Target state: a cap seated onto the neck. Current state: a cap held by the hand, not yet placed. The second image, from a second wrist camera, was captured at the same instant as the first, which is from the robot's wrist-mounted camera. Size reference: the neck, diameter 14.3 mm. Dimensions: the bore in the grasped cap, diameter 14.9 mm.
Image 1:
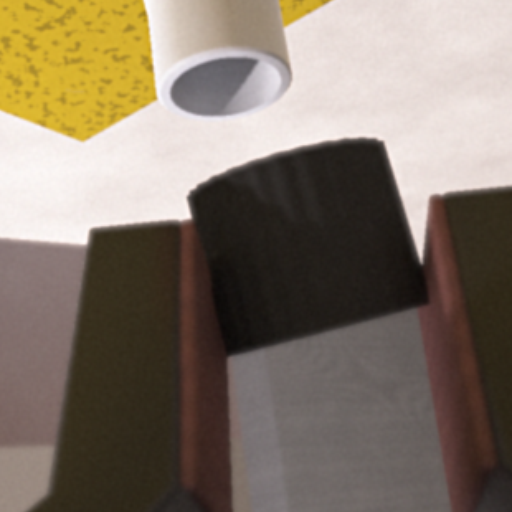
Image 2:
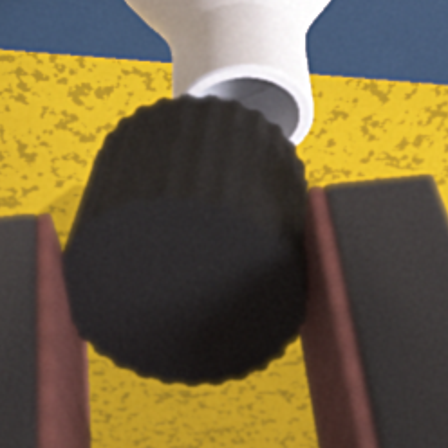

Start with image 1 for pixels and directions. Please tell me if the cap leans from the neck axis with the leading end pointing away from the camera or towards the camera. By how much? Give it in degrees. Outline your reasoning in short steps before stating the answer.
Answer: If it were straight, the cap would be seen about 65° from end-on
It's seen about 79° from end-on
Its rear end leans 79 - 65 = 14° away from the camera, so its leading end points towards the camera
So: towards, 14°

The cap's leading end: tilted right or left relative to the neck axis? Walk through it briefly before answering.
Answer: Leading end at x=285, y=173
10 mm back along its center line: x=312, y=269
If it were straight, that would be at x=301, y=266
The difference has a component of 11.0 px right
At about 10.35 px/mm, that's 11.0 / 10.35 = 1.1 mm
Its rear end leans asin(1.1 / 10) = 6° that way, so its leading end points left
So: left

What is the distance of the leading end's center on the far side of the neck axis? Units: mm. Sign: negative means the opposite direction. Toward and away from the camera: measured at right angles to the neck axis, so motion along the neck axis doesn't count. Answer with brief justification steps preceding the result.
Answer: Image 1: leading end at x=285, y=173, neck at x=225, y=88
Image 2: leading end at x=198, y=187, neck at x=242, y=119
Let g be the gap along the axis, d the offset away from image 1's camera, and s the offset to the right in image 1
s ≈ 4.7 mm
In image 1 it looks 9.2 mm out along the axis: 0.86 g + 0.52 d - 0.02 s = 9.2
In image 2 it looks 6.2 mm out along the axis: 0.69 g - 0.72 d - 0.04 s = 6.2
Solving: g = 10.2 mm, d = 0.9 mm
So: 0.9

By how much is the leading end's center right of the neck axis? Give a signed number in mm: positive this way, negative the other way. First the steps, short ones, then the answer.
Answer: Leading end at x=285, y=173, neck at x=225, y=88
Gap along the axis ≈ 10.2 mm
Pushed straight on, it lands at x=270, y=86
Its miss has a component of 44.6 px right
Scale that way ≈ 9.56 px/mm
Offset = 44.6 / 9.56 = 4.7 mm
So: 4.7
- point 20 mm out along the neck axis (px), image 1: x=251, y=268
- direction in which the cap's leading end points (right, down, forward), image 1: [-0.25, -0.95, 0.19]
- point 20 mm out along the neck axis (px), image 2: x=253, y=274
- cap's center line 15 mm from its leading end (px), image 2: x=180, y=289
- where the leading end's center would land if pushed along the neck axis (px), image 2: x=196, y=114

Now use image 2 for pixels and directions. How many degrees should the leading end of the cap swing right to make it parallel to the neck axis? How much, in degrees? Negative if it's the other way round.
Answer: -6

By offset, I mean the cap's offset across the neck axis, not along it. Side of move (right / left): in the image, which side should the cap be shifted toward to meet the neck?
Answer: Right
